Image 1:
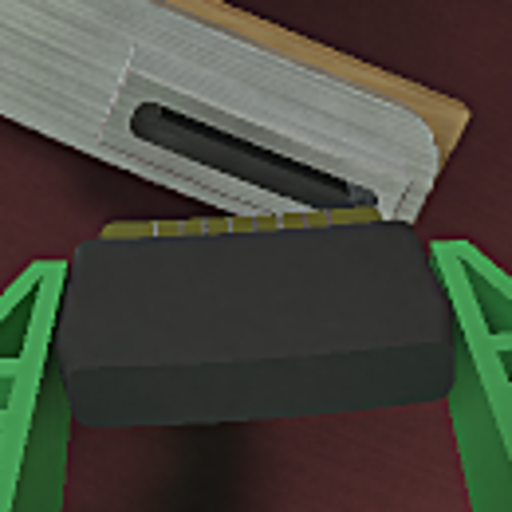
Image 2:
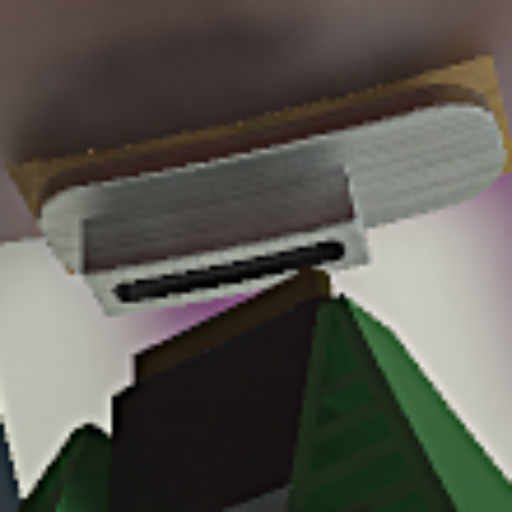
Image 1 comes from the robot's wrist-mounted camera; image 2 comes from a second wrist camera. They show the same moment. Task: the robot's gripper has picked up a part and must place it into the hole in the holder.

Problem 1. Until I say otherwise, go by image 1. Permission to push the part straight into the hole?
Not yet. Swing the part's tail end 2 deg left, pivoting on its leading end. Twist it 27 deg clockwise, as seen from its tail end. Move the part 2 mm right and 4 mm to the near side. Then slide it straight in.
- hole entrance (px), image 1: (255, 165)
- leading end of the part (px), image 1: (242, 232)
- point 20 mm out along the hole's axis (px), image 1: (261, 235)
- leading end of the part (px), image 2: (227, 319)
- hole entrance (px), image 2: (228, 274)
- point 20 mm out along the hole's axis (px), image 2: (242, 387)
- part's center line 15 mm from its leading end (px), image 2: (233, 412)
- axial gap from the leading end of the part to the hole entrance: 11 mm
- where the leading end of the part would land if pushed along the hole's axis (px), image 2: (220, 256)
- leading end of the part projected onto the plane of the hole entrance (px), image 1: (240, 193)
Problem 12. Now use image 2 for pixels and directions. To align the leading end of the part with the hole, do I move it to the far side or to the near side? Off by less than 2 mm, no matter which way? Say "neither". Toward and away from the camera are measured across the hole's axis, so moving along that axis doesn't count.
far side
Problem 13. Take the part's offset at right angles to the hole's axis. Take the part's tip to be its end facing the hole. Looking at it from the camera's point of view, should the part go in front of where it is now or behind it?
behind
